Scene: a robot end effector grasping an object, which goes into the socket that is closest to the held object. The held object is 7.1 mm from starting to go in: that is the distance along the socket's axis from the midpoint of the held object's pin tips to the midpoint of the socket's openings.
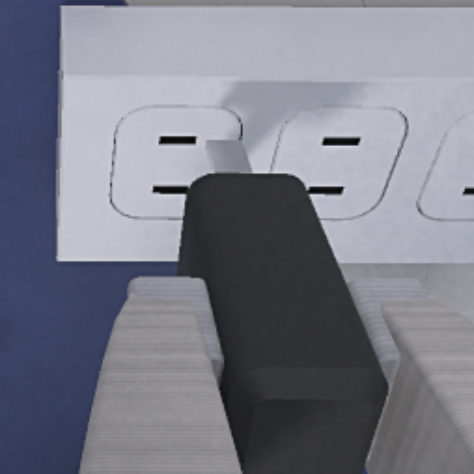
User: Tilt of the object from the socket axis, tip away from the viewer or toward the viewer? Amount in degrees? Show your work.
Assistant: If it were straight, the object would be seen about 44° from end-on
It's seen about 34° from end-on
Its rear end leans 44 - 34 = 10° toward the viewer, so its tip points away from the viewer
Final answer: 10° away
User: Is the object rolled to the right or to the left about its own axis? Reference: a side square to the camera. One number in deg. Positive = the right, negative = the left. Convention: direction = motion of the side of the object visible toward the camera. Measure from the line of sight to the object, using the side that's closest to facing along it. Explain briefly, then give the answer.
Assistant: Across its tip, its midline runs from [201, 172] to [236, 172]
Square to the camera, that would run from [202, 177] to [236, 167]
So it's rolled about 20° to the right
Final answer: 20
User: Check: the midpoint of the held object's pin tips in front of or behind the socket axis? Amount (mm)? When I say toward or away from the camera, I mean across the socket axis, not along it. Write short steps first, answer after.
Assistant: Tip at [219, 172], socket at [173, 165]
Gap along the axis ≈ 7.1 mm
Pushed straight in, it lands at [213, 147]
Its miss has a component of 11.1 px toward the viewer
Scale that way ≈ 3.9 px/mm
Offset = 11.1 / 3.9 = 2.8 mm
Final answer: 2.8 mm in front
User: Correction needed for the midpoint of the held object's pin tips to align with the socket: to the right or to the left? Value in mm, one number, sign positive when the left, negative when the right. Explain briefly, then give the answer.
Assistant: Tip at [219, 172], socket at [173, 165]
Gap along the axis ≈ 7.1 mm
Pushed straight in, it lands at [213, 147]
Its miss has a component of 42.7 px to the right
Scale that way ≈ 5.36 px/mm
Offset = 42.7 / 5.36 = 8.0 mm
Final answer: 8.0
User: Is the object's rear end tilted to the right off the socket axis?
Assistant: Yes
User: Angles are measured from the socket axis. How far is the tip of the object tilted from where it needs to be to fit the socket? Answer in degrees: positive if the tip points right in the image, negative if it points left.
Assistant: -2°
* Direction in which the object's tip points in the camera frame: [0.01, -0.58, 0.81]
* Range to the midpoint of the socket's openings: 17.8 cm
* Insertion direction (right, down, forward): [0.01, -0.71, 0.70]
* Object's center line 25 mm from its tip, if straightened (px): [240, 276]
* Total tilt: 10°
